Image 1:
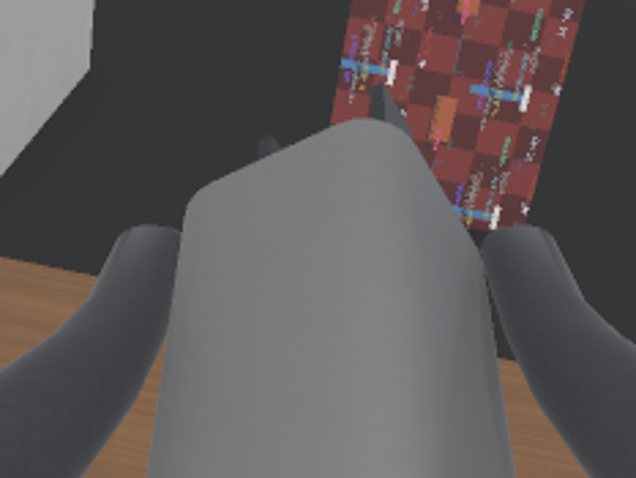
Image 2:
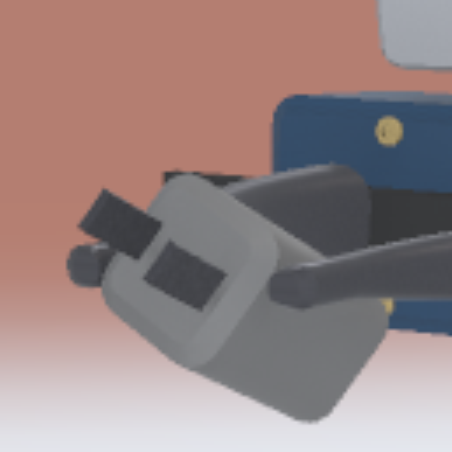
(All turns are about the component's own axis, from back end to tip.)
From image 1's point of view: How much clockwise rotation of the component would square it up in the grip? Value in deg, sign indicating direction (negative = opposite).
28
